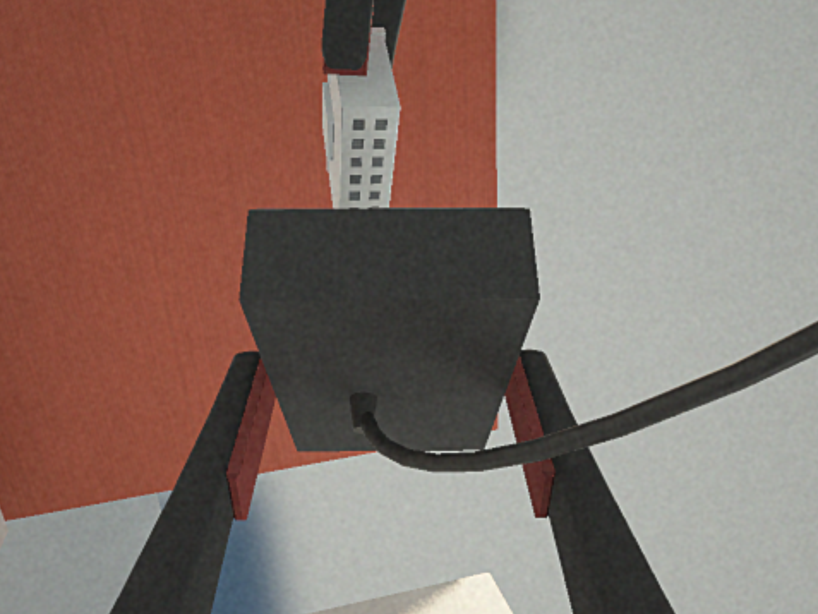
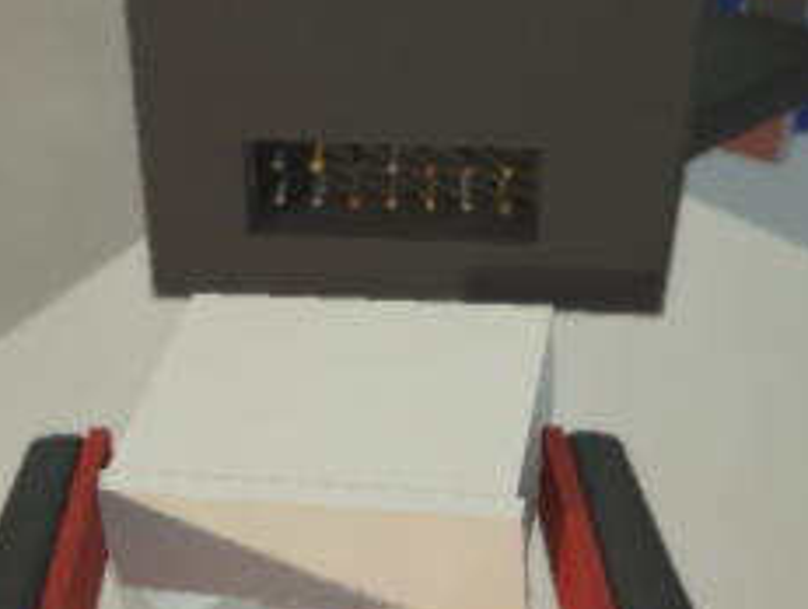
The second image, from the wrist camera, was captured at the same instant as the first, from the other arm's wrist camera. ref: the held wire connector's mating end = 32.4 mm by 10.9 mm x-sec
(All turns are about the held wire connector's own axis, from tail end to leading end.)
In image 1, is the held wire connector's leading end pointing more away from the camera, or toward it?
Toward
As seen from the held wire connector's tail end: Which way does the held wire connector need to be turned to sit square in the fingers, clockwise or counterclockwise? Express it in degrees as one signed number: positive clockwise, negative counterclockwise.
7
